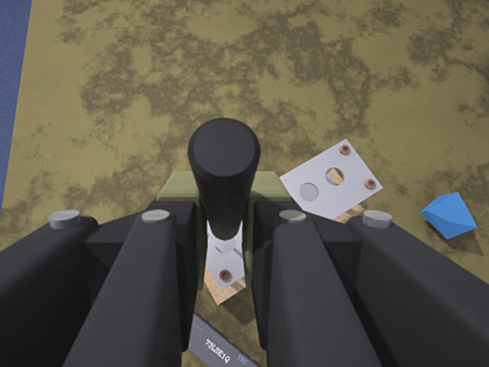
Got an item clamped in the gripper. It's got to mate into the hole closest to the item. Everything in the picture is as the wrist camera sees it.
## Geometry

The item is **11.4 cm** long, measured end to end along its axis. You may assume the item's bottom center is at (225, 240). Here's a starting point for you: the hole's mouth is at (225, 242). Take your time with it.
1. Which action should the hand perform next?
It's lined up and straight, so push it straight in.
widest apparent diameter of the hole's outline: 21 px
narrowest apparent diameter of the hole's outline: 21 px
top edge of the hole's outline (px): (225, 232)
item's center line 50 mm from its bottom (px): (224, 223)
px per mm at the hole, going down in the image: 1.9
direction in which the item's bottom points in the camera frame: [-0.04, 0.27, 0.96]
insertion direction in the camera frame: [-0.04, 0.27, 0.96]

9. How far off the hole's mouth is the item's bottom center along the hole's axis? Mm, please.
Unclear from nearly end-on: roughly 0 to 7 mm. A look from the side would help.
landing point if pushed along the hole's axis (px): (225, 241)
